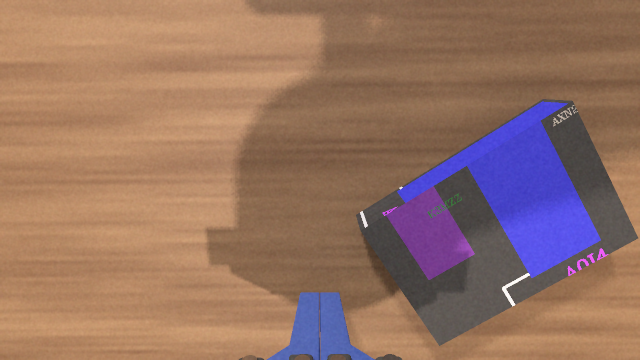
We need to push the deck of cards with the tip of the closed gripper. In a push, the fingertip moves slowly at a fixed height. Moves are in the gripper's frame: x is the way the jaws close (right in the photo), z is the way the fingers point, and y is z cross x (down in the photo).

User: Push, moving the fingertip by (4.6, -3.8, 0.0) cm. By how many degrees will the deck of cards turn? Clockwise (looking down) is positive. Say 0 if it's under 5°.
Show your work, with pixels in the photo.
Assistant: The push goes from (319, 306) to (444, 214).
In the photo, it goes mostly right.
The center of mass is at (489, 225). Projected to the push's height, it's at (492, 228).
The push's line passes above the center of mass.
Pushing right, above the center of mass, turns it clockwise.
Answer: 21

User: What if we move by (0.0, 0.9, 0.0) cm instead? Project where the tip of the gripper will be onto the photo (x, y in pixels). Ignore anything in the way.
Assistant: (319, 325)
